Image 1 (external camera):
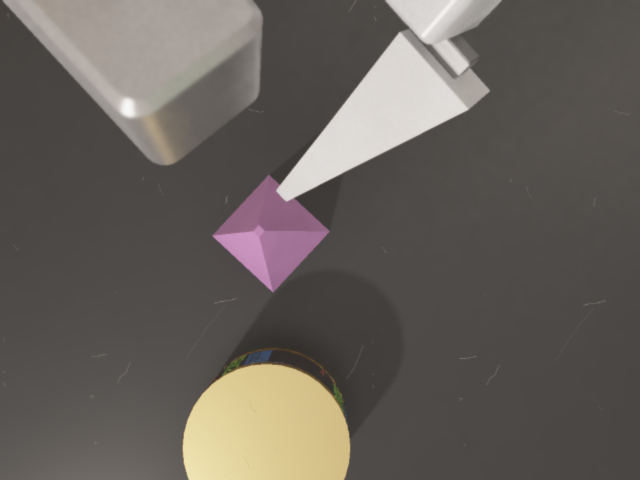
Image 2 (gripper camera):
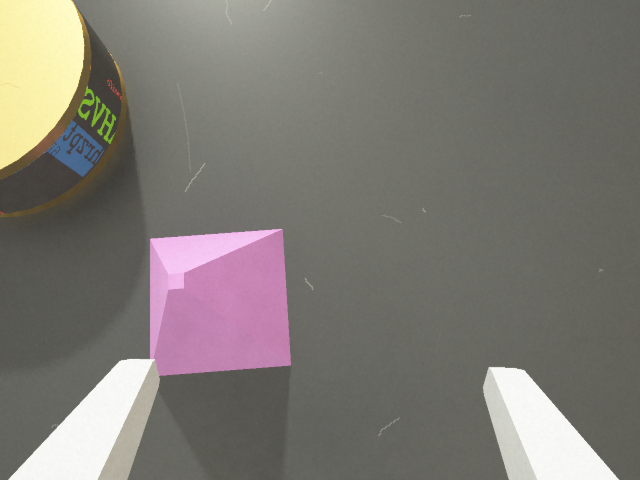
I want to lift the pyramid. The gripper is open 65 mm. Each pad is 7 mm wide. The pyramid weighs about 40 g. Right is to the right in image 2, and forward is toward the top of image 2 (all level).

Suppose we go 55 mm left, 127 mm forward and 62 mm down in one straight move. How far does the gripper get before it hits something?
About 104 mm
